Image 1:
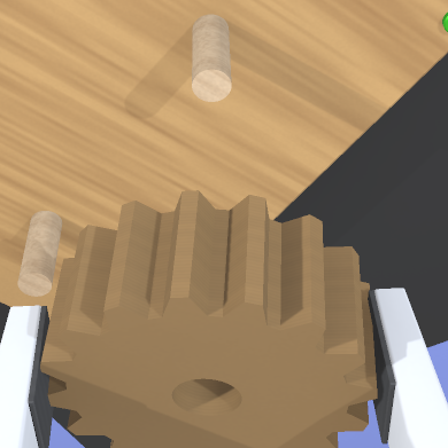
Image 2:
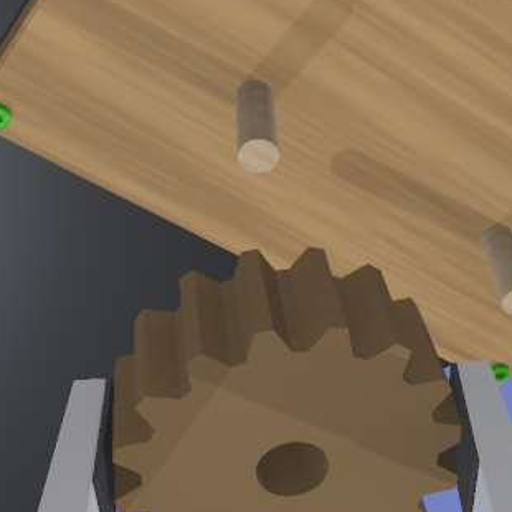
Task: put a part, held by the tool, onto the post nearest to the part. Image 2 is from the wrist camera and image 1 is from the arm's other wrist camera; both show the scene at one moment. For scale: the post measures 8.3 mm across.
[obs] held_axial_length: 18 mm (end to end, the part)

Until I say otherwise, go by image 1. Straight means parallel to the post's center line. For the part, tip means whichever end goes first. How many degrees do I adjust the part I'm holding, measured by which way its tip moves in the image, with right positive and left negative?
-4°
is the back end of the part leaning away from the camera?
yes
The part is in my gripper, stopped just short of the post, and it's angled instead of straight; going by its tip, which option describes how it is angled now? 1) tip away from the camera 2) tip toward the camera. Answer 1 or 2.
2
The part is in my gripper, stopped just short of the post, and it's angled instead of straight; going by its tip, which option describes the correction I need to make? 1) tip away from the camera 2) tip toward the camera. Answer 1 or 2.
1
